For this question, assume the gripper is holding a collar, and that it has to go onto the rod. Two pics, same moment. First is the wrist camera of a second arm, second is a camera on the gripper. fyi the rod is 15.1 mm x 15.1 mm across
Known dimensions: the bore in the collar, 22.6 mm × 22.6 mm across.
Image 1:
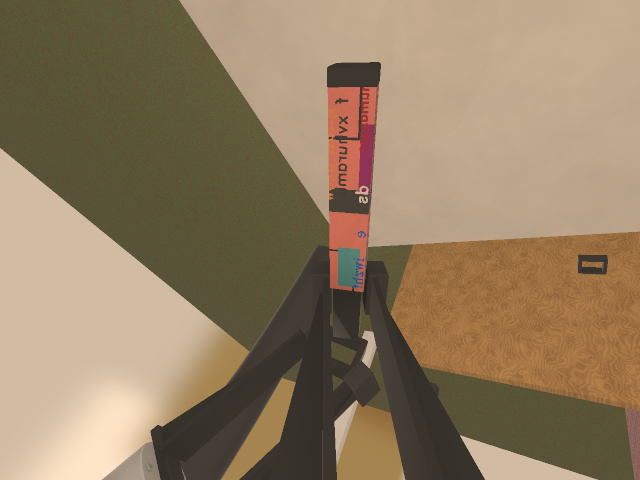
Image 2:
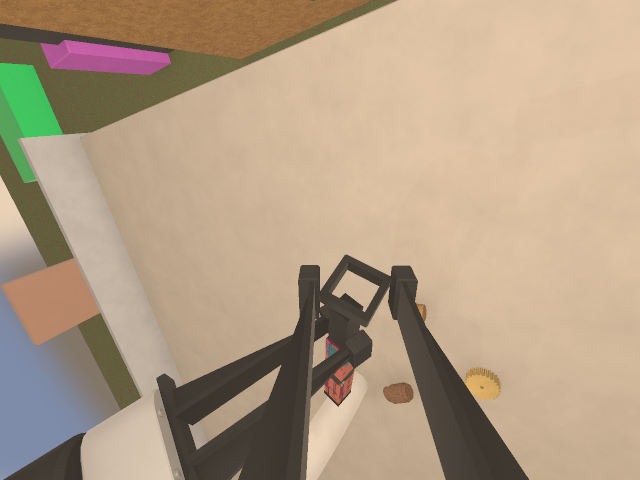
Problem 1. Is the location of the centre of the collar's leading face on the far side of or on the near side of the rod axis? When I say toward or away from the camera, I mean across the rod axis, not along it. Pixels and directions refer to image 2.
near side
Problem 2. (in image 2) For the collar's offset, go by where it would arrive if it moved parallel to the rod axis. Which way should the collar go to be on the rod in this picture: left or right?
left
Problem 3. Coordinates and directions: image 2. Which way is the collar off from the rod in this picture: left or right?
right
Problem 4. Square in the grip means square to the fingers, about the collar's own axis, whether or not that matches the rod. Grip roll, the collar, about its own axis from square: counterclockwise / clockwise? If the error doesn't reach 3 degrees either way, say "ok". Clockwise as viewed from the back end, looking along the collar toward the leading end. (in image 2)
clockwise
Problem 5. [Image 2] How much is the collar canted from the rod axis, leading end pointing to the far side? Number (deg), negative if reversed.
11
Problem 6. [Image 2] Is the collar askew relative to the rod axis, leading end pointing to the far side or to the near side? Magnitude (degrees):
far side, 11 degrees
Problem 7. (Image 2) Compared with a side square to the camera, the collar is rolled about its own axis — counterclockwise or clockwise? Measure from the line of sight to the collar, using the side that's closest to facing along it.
clockwise
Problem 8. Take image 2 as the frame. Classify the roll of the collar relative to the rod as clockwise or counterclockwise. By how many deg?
counterclockwise, 12 degrees
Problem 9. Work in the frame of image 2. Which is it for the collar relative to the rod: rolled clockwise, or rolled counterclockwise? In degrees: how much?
counterclockwise, 12 degrees
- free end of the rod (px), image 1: (347, 328)
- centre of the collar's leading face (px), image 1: (339, 346)
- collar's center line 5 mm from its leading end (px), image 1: (338, 351)
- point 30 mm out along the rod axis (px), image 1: (346, 359)
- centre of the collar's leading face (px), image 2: (354, 293)
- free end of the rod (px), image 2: (346, 306)
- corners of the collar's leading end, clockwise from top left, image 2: (344, 262), (390, 285), (366, 328), (318, 301)
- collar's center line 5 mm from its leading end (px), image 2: (355, 289)
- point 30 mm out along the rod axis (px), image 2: (349, 276)
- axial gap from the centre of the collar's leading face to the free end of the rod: 18.1 mm
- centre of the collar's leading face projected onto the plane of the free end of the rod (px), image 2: (352, 310)
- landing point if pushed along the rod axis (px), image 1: (340, 327)
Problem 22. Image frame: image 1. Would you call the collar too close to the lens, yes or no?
No
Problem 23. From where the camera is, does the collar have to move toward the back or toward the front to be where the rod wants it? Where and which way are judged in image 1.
front
